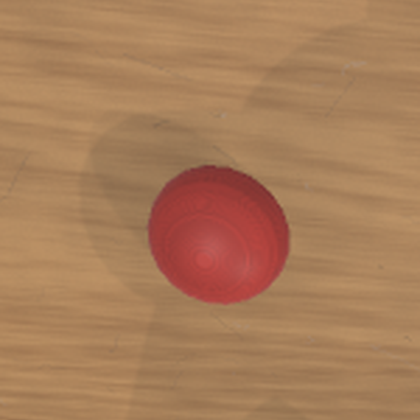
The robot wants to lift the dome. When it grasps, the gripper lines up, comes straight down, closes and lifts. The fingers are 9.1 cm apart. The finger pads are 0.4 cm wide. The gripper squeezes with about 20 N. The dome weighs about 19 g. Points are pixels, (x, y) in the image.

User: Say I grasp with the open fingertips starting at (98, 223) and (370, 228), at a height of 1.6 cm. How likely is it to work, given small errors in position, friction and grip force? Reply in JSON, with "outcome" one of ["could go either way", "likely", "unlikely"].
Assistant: {"outcome": "unlikely"}
